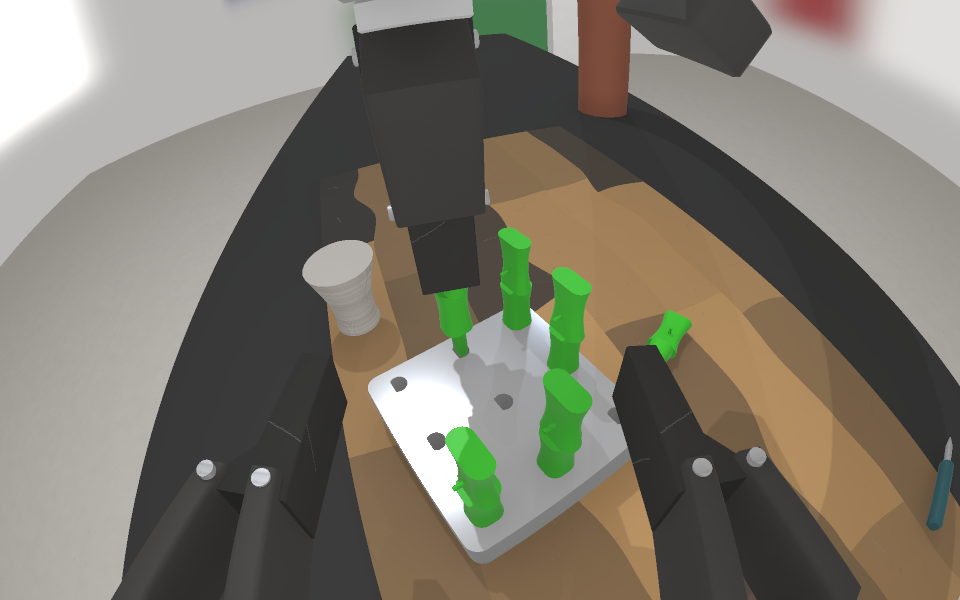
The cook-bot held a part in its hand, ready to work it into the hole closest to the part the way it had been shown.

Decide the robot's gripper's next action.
It's lined up and straight, so guide it straight in.
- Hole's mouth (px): (460, 350)
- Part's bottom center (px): (460, 351)
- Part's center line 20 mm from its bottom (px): (455, 323)
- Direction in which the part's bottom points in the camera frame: [0.07, 0.72, 0.69]
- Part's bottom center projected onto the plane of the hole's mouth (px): (460, 351)
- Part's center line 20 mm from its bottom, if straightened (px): (455, 322)
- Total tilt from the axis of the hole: 1°
